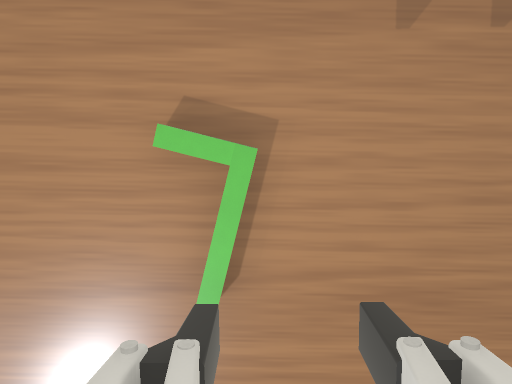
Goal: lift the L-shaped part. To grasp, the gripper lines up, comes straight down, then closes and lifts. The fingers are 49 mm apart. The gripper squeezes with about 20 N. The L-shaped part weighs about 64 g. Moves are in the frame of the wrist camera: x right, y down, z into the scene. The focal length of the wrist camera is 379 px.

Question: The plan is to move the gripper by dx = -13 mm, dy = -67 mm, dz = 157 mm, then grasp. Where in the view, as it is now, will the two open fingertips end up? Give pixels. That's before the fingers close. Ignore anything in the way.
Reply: (221, 167) and (285, 166)

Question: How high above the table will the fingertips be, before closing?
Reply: 2 mm

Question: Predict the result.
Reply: A finger hits the L-shaped part on the way in.

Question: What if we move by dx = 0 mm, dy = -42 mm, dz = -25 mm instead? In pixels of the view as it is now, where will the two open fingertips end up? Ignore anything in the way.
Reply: (210, 213) and (383, 210)

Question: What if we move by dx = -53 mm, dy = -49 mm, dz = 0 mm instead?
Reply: (67, 188) and (206, 186)
